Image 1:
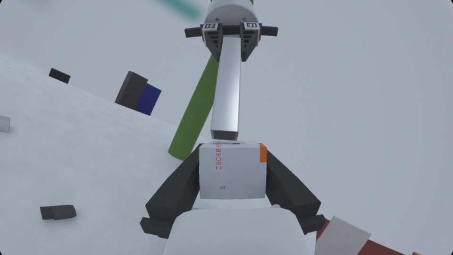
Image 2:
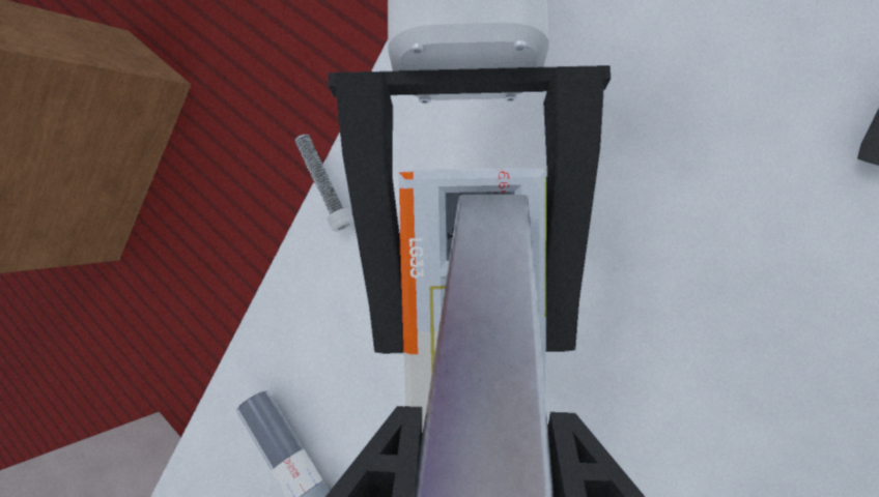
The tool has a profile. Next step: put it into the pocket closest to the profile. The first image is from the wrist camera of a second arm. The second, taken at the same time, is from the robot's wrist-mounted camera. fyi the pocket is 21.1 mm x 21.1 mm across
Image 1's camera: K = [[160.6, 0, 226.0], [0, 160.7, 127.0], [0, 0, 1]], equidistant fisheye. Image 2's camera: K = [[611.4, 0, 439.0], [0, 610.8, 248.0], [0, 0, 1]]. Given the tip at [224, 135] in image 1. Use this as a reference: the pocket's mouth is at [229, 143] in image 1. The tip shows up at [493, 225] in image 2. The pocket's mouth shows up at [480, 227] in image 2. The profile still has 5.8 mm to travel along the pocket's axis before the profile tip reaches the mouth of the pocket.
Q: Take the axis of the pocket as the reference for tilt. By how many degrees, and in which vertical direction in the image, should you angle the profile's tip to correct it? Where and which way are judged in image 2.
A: 21° down
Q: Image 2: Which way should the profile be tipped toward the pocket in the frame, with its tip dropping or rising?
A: dropping
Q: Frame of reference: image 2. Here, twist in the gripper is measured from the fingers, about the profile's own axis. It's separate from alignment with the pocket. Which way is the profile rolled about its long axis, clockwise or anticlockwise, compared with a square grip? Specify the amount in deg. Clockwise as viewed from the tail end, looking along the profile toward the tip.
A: Anticlockwise, 3 degrees
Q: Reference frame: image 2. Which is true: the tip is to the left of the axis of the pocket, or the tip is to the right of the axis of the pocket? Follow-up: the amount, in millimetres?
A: Right, 4 mm
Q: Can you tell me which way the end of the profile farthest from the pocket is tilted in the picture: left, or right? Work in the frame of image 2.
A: Left
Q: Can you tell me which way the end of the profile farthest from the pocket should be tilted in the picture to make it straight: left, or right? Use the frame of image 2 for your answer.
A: Right
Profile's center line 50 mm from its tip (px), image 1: [228, 83]
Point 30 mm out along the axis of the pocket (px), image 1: [229, 104]
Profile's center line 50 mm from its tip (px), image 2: [490, 327]
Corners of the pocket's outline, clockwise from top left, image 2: [444, 192], [515, 191], [515, 260], [446, 261]
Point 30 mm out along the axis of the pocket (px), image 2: [484, 240]
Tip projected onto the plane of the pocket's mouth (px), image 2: [492, 223]
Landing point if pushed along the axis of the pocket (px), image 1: [224, 143]
